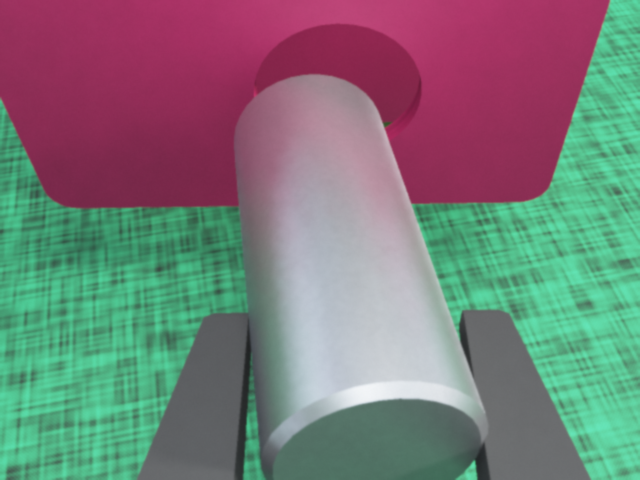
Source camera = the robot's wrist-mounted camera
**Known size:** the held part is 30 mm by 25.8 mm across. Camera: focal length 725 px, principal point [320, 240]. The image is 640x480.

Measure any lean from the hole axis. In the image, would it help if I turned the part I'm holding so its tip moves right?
Yes
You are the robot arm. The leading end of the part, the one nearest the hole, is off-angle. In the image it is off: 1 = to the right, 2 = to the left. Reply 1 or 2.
2
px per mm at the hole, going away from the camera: 4.5
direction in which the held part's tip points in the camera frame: [-0.14, -0.67, 0.73]
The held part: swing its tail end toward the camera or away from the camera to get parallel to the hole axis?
away
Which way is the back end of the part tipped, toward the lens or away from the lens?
Toward the lens
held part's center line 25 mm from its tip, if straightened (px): [305, 250]
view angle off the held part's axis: 35 deg
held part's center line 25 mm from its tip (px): [328, 232]
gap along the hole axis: 5.5 mm
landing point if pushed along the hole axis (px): [308, 115]
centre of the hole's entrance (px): [337, 95]
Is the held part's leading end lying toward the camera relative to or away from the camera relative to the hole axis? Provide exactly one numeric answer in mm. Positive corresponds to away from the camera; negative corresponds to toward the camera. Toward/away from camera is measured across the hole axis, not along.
4.6
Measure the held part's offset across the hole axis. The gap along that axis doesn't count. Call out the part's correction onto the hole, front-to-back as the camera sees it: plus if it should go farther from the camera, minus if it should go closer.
-4.6 mm
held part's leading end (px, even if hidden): [307, 136]
